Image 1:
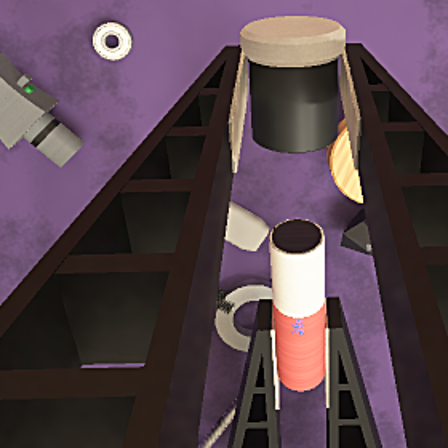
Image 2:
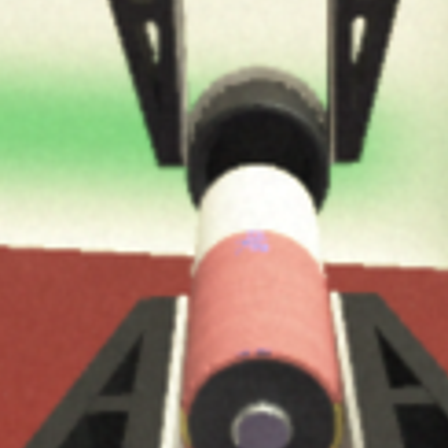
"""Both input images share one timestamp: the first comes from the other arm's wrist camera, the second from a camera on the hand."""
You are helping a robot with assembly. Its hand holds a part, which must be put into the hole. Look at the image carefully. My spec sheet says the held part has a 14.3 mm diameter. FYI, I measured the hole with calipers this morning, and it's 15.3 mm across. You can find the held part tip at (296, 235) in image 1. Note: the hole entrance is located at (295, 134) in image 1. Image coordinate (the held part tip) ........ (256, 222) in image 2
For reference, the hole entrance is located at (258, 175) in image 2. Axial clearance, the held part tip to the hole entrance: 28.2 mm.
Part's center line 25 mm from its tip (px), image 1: (299, 307)
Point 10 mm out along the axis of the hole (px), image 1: (295, 171)
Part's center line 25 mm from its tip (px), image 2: (258, 307)
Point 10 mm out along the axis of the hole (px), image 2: (258, 192)
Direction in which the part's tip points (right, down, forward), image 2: [-0.02, -0.46, 0.89]
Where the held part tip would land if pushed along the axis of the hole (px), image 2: (257, 172)
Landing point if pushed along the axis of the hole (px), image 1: (294, 135)
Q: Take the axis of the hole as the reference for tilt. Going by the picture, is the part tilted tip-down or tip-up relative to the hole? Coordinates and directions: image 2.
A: tip-up
